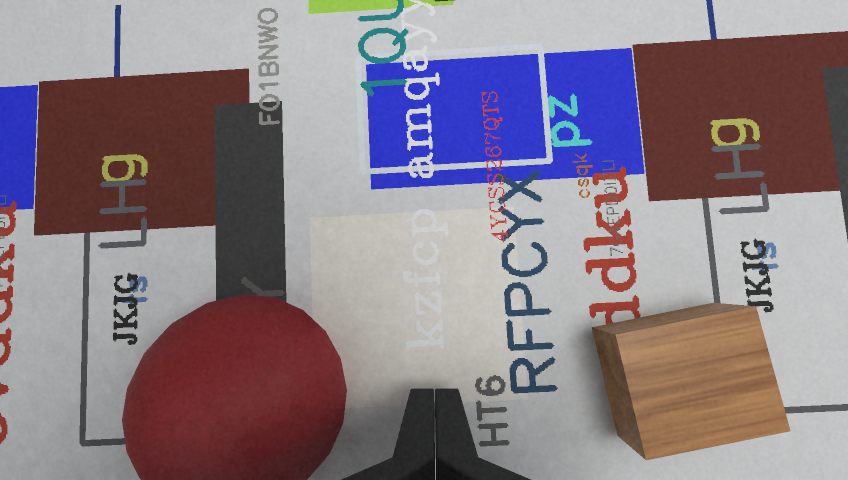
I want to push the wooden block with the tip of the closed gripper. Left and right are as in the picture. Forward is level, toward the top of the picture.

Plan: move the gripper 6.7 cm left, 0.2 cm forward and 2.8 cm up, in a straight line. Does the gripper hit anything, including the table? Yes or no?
Yes

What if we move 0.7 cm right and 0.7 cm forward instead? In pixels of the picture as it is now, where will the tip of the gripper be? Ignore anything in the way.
[461, 397]

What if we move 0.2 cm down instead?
[434, 421]

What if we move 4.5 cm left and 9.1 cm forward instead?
[267, 76]
